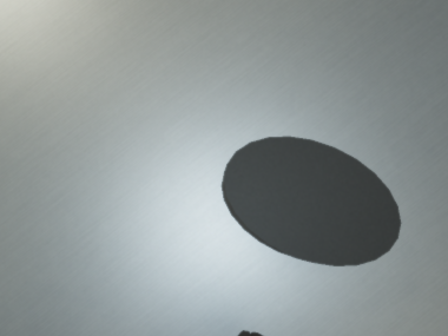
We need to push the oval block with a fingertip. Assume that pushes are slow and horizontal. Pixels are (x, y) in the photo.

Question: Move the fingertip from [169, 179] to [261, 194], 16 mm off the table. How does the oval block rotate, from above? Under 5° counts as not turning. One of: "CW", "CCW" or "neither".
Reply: neither
